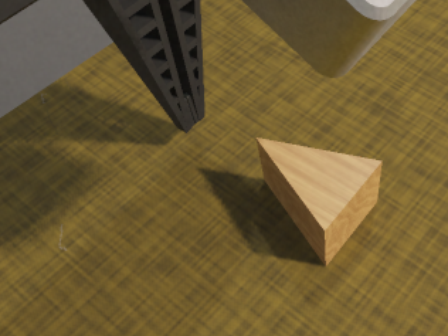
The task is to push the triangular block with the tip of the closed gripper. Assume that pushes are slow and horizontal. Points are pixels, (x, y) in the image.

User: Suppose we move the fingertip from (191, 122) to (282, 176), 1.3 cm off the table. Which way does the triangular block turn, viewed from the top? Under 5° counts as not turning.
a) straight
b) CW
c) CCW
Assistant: a
